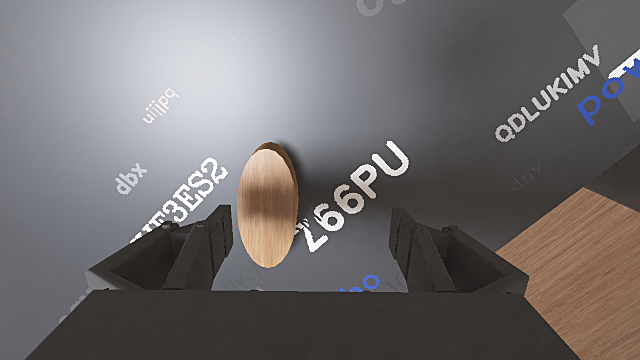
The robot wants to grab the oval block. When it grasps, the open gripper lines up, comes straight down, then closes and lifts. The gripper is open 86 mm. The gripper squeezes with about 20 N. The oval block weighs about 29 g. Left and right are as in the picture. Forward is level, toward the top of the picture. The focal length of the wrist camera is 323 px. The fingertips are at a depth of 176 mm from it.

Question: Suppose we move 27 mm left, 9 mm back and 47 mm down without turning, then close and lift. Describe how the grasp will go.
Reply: It's held firmly, and lifts cleanly.

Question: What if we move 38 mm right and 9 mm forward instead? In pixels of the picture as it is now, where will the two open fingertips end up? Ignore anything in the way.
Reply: [302, 209] and [461, 211]

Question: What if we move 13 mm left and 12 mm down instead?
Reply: [215, 215] and [364, 217]

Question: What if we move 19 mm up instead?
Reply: [222, 243] and [398, 245]

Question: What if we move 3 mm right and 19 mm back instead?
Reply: [239, 254] and [392, 256]

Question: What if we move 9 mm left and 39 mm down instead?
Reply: [232, 196] and [363, 199]
